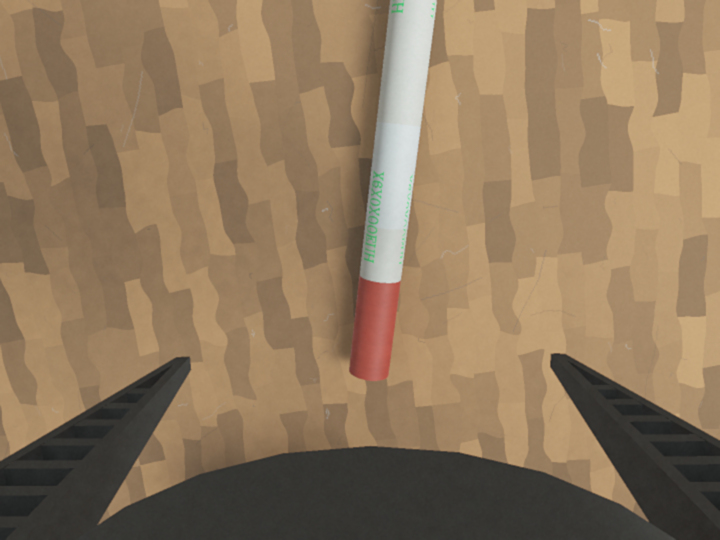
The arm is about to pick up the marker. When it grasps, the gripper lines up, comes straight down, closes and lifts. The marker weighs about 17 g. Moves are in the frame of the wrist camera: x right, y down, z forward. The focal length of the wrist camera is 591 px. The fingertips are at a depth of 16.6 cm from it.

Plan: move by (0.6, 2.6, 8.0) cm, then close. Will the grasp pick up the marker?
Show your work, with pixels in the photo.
Open fingertips: (259, 394) and (502, 392)
Their height above the table: 0.4 cm
Way in: clear.
Between the pads: nothing. They close 0.9 cm to the side of it.
Answer: No

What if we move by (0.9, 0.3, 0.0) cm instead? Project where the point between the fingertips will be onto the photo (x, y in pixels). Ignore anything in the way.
(403, 371)

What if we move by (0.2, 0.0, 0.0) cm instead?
(378, 361)

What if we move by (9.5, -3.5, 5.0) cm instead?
(626, 245)

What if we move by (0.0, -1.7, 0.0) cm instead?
(369, 301)
